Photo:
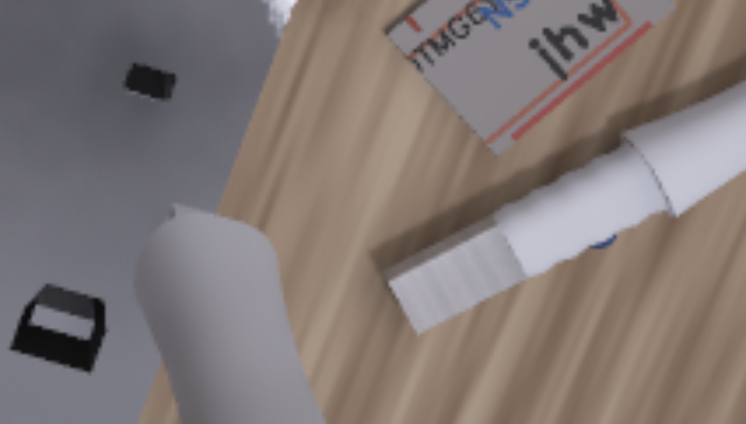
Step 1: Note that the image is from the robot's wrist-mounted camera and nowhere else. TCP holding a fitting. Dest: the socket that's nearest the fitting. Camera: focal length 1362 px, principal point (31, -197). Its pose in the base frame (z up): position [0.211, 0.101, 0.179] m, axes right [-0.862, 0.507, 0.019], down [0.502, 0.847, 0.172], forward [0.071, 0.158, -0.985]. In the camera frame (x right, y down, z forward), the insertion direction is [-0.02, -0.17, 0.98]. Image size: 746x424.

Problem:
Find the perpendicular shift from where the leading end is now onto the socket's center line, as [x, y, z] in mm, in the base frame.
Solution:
[-2.4, -9.3, 0.0]
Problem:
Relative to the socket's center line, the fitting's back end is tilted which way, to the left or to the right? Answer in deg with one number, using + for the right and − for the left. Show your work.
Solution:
Leading end at (188, 218)
20 mm back along its center line: (226, 344)
If it were straight, that would be at (222, 339)
The difference has a component of 2.4 px to the right
At about 12.82 px/mm, that's 2.4 / 12.82 = 0.2 mm
Its back end leans asin(0.2 / 20) = 1° that way, so its leading end points to the left
=> 1
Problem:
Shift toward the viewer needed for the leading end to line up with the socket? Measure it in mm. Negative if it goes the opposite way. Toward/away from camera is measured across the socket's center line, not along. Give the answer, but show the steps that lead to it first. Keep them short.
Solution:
Leading end at (188, 218), socket at (150, 82)
Gap along the axis ≈ 10.2 mm
Pushed straight in, it lands at (175, 170)
Its miss has a component of 90.8 px away from the viewer
Scale that way ≈ 9.49 px/mm
Offset = 90.8 / 9.49 = 9.6 mm
=> 9.6
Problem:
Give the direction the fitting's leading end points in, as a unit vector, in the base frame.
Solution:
[0.00, -0.03, -1.00]
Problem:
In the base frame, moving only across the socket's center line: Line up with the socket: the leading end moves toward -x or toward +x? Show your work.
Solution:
Move to the right ≈ 0.0 mm, along [-0.97, 0.25, 0.00]
Move away from the viewer ≈ -9.6 mm, along [0.25, 0.97, 0.00]
x: 0.0 × -0.97 + -9.6 × 0.25 = -2.4 mm
=> -x
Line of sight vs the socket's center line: 22°
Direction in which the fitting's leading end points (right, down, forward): [-0.03, -0.19, 0.98]
